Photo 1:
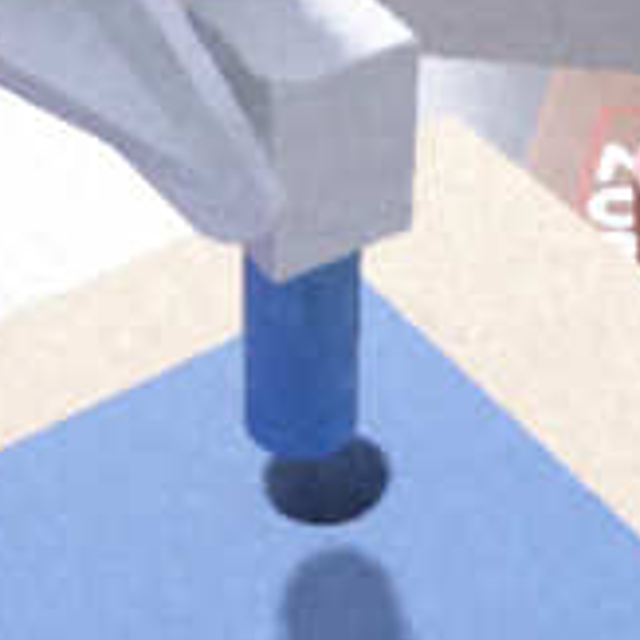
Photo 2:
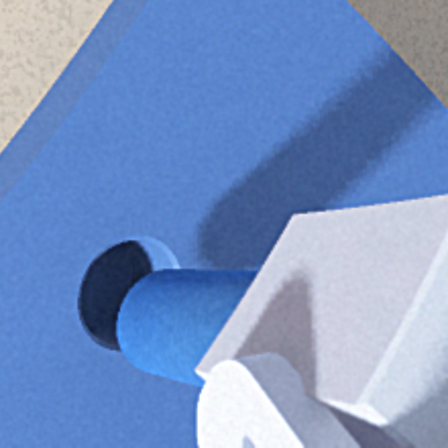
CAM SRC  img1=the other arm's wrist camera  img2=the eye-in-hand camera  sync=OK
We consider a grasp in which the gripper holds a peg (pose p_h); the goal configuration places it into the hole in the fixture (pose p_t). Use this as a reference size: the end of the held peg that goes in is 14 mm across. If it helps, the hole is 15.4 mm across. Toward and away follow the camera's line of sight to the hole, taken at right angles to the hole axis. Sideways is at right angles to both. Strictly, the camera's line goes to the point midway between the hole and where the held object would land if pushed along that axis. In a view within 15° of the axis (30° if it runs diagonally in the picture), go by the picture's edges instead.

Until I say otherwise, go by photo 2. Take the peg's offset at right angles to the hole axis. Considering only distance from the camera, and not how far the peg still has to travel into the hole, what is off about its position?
It is too far from the camera
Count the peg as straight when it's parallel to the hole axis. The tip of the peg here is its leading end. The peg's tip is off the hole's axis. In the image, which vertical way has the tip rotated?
Down
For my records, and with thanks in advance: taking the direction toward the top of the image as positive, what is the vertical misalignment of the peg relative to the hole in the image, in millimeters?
-2.1 mm
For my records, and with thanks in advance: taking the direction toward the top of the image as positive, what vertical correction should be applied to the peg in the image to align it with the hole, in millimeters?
+2.1 mm
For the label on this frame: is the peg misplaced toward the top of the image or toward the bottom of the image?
Bottom
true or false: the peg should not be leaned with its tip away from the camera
true
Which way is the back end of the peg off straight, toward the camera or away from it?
Toward the camera, by 3°.
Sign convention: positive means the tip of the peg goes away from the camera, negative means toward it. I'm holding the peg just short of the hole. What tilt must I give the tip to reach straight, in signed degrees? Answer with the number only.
-3
